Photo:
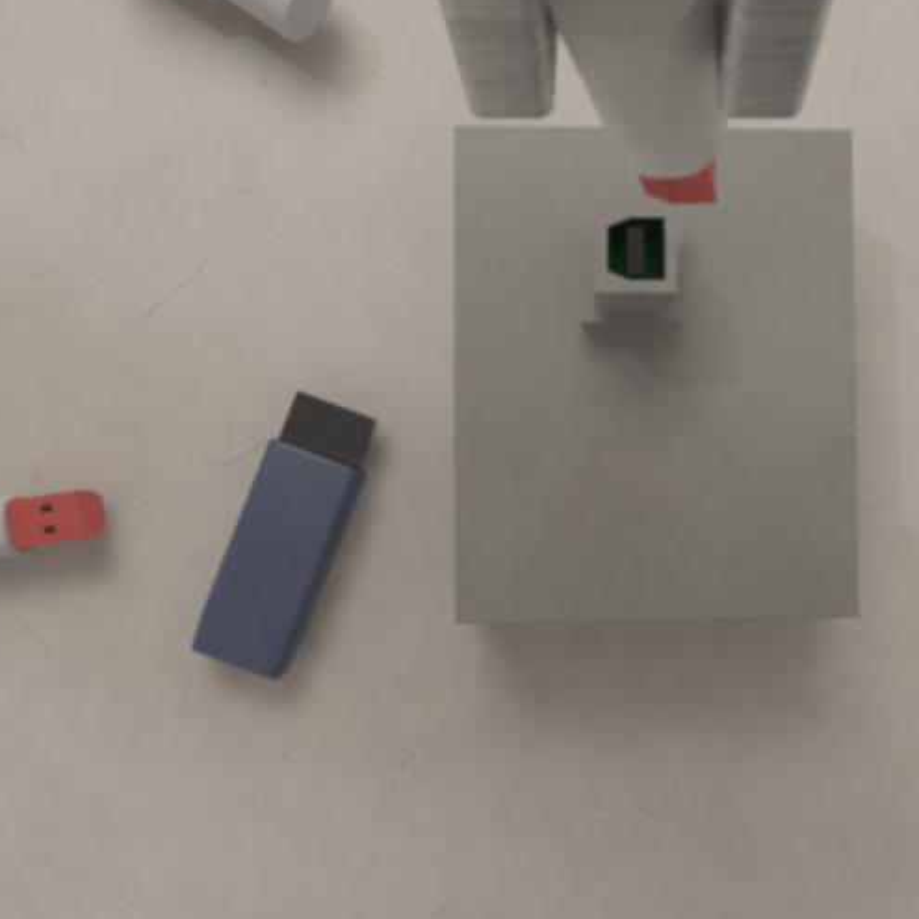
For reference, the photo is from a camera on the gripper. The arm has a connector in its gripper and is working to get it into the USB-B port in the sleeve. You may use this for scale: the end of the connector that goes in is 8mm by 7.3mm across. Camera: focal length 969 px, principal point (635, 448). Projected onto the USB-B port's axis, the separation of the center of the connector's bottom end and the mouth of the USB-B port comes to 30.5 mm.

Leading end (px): (681, 166)
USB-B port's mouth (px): (636, 248)
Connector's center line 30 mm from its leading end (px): (643, 35)
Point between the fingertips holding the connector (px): (635, 43)
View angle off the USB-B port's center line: 14 deg
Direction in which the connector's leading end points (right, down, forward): [0.14, 0.03, 0.99]
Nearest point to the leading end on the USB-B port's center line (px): (650, 179)
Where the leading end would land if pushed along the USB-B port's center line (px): (659, 239)
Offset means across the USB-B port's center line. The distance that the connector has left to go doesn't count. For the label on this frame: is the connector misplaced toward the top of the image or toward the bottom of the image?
Top
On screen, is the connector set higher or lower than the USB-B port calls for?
higher
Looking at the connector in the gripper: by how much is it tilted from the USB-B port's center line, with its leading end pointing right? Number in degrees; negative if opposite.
11
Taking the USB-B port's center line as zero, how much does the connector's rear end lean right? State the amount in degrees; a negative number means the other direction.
-11
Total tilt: 11 deg
